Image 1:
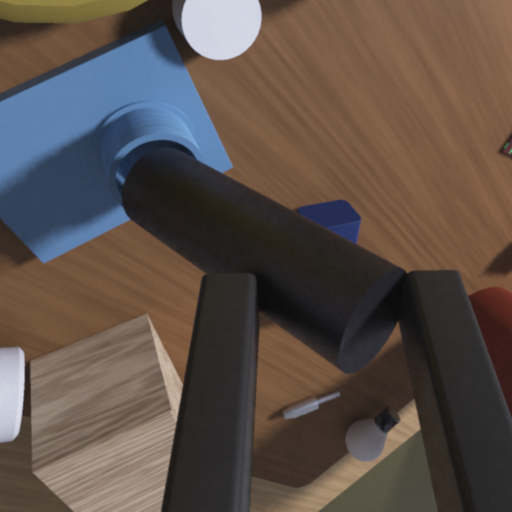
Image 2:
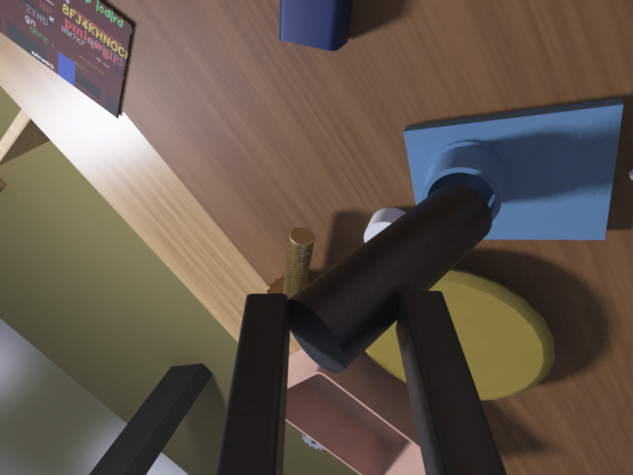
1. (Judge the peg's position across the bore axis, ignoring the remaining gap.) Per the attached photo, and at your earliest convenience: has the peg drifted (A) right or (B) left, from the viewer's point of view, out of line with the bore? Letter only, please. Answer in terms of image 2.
A
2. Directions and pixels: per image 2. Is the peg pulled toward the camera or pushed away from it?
pushed
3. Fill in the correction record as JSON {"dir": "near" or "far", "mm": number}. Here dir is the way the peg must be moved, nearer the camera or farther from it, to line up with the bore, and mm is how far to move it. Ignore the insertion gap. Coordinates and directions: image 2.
{"dir": "near", "mm": 1}
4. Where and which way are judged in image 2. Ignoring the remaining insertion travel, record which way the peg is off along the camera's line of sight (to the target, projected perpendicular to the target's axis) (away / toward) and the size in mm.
Away, 1 mm
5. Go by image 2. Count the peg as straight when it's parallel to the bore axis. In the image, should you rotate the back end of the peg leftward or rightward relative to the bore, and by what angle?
Rightward, 24°
